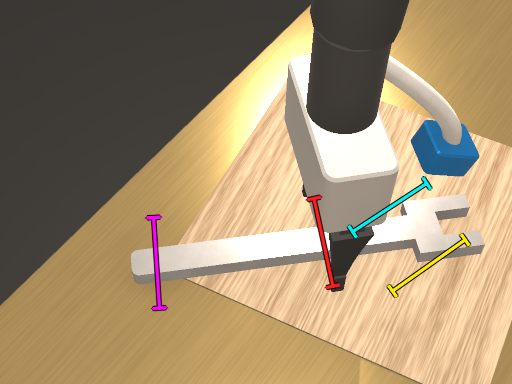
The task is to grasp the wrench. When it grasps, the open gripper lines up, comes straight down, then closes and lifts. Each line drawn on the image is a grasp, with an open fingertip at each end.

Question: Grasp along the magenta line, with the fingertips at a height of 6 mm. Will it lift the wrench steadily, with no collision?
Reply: No
